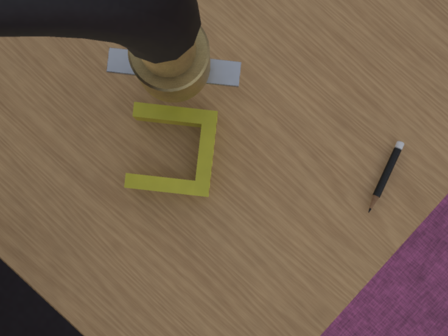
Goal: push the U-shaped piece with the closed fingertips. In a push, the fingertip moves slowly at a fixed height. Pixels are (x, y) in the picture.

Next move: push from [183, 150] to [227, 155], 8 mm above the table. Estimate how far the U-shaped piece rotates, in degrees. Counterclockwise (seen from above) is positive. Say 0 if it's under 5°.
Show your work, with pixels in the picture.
In the picture, it goes mostly right.
The center of mass is at [180, 151].
The push's line passes through the center of mass.
Pushing right, through the center of mass, slides it with almost no turn.
Answer: 0
